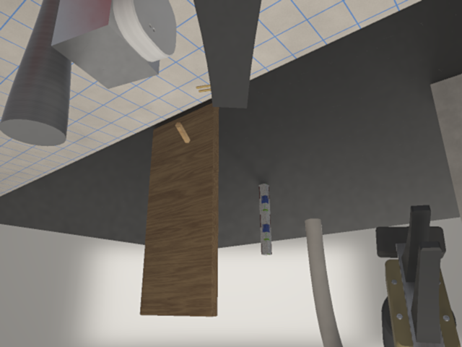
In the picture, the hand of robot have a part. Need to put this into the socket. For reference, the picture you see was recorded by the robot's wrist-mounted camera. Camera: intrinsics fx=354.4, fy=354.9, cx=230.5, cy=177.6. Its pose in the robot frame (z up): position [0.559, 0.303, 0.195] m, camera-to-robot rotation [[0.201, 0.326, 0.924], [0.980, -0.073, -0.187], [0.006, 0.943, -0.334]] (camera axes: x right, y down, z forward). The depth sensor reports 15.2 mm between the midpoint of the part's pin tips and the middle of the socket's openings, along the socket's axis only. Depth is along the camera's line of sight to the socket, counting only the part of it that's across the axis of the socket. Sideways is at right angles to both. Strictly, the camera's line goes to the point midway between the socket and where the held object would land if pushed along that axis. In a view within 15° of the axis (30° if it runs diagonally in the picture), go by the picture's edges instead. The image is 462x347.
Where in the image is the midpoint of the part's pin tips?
(197, 89)
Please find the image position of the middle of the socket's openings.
(152, 27)
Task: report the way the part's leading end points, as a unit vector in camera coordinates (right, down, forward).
[-0.94, 0.06, 0.33]
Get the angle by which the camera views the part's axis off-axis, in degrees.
67°
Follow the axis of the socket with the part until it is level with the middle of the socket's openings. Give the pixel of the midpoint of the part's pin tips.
(163, 98)
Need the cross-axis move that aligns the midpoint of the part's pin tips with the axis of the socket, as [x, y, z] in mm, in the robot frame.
[-10.9, -2.2, -25.6]
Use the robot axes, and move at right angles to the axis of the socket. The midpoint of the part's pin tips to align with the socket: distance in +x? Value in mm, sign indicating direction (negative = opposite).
-11
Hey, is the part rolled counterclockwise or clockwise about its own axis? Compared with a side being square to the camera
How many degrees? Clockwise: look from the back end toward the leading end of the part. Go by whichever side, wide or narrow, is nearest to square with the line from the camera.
Hard to tell from this view: probably between 66° clockwise and 17° clockwise. I'd look again from closer, or from another side.
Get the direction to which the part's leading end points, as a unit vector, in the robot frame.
[0.13, -0.99, -0.06]
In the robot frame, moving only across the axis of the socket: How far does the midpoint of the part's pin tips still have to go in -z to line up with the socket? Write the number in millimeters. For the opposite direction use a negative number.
26
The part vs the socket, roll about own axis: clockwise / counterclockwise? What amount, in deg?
Hard to tell from this view: somewhere between 36° clockwise and 13° counterclockwise. A closer look or another angle would help.
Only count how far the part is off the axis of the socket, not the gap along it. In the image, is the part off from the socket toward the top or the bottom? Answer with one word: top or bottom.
bottom
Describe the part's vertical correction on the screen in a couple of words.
Move it up
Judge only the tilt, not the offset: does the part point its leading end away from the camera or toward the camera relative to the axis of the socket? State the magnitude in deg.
Hard to tell from this view: probably between 15° toward and 15° away. I'd look again from closer, or from another side.
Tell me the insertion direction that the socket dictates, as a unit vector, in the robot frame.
[0.20, -0.98, 0.00]
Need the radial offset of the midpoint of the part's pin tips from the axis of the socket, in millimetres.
28 mm
